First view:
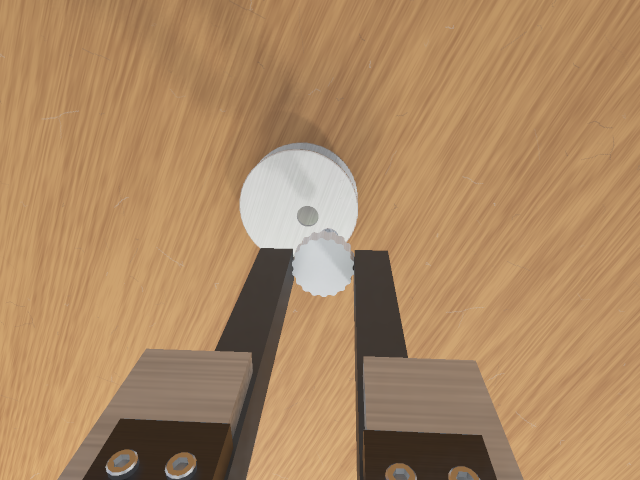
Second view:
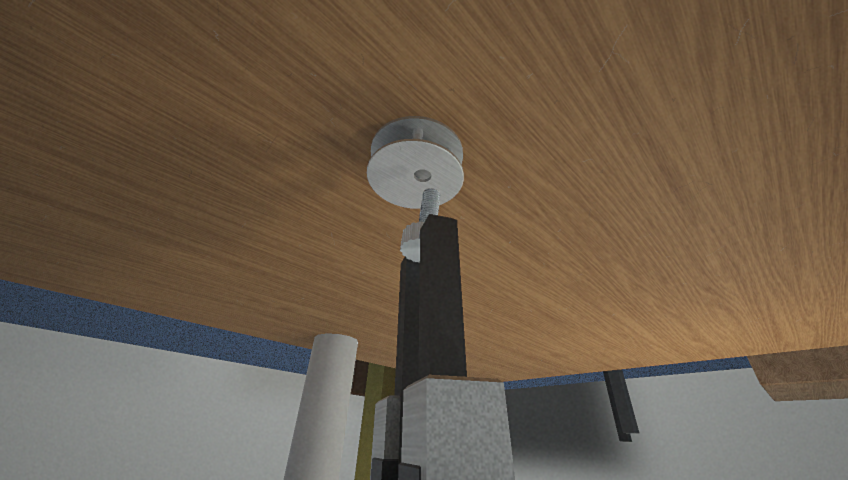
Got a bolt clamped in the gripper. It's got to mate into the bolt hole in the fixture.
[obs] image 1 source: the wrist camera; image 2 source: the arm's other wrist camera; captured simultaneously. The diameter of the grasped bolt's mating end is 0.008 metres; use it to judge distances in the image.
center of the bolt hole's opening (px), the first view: [307, 216]
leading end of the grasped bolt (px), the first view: [328, 237]
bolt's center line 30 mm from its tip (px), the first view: [322, 267]
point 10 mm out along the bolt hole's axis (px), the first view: [305, 224]
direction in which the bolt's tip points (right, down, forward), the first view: [0.08, -0.30, 0.95]
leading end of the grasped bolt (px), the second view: [431, 193]
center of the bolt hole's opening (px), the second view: [422, 175]
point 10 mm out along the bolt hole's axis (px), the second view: [421, 191]
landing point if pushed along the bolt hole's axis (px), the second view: [432, 163]
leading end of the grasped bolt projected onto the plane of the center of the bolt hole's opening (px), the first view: [330, 221]
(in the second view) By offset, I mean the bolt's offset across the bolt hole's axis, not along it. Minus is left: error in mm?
4.7 mm
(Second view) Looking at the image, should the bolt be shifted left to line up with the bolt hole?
Yes
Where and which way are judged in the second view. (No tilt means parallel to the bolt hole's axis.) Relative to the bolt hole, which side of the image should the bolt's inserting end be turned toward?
Left
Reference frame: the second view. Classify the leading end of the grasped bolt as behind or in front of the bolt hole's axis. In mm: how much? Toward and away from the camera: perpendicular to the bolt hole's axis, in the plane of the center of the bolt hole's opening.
in front, 8.5 mm
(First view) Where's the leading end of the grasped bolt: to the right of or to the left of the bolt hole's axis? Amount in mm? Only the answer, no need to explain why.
right, 9.7 mm
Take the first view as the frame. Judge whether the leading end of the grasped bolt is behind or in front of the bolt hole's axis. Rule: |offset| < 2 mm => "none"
none
